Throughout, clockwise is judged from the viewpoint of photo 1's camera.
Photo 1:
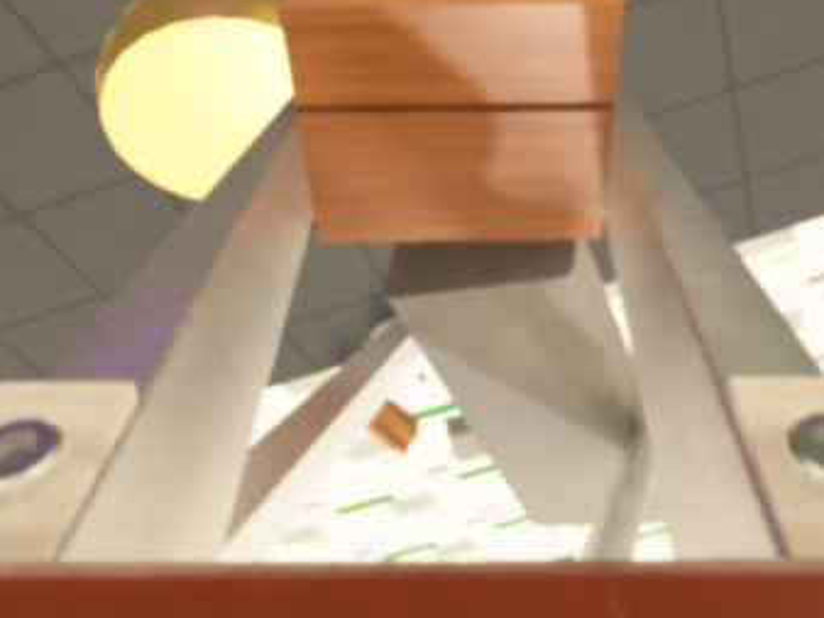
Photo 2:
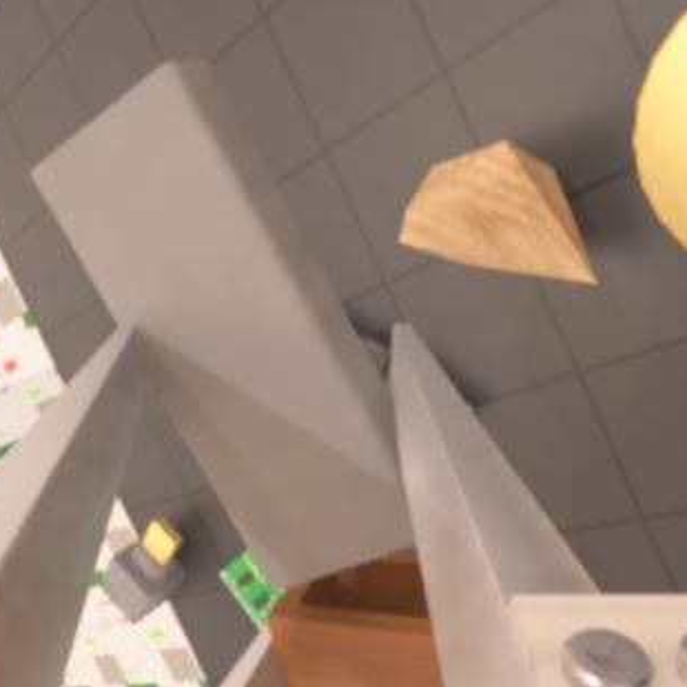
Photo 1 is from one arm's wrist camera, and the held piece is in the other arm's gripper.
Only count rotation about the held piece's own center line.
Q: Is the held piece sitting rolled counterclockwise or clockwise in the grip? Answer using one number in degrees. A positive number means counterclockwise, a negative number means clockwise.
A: 24
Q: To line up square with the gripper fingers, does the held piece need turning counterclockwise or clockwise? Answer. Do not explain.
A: clockwise
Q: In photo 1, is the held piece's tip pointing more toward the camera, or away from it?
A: toward
